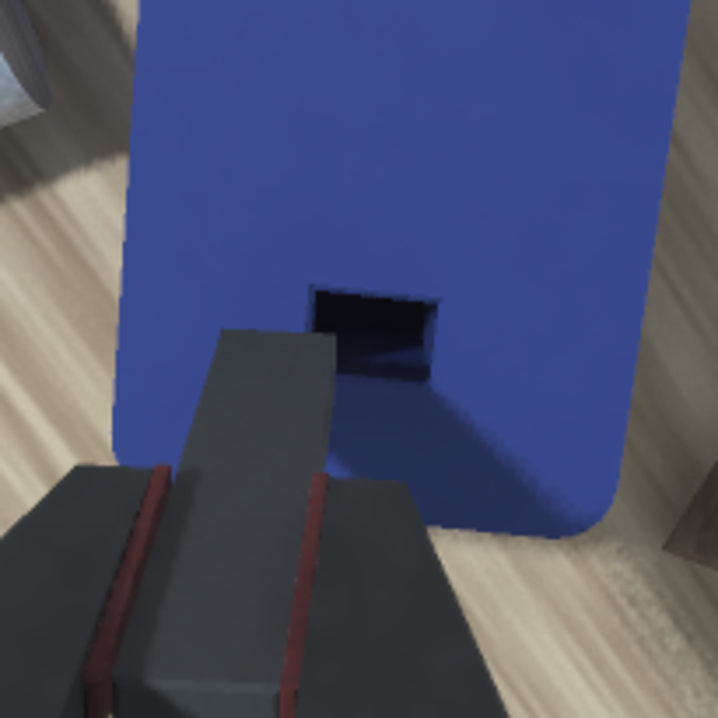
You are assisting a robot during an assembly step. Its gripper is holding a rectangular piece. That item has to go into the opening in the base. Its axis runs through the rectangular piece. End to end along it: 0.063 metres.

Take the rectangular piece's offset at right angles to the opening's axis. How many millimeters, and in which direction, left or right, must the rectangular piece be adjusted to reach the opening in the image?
8 mm, right

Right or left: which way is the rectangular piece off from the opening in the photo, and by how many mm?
Left, 8 mm

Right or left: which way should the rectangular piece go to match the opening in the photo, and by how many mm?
Right, 8 mm

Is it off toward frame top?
No

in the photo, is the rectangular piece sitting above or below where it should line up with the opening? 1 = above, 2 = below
2

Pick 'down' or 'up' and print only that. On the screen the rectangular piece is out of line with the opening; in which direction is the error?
down

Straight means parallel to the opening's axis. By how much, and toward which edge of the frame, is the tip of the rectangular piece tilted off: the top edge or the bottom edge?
9° toward the top edge

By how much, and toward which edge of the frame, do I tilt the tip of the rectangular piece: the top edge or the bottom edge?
9° toward the bottom edge

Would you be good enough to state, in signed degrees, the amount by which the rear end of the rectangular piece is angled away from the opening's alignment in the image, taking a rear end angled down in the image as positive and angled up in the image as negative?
+9°

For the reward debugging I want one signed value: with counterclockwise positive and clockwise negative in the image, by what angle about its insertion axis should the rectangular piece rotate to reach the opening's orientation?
-4°

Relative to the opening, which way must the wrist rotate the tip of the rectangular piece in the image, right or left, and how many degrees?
Left, 2 degrees
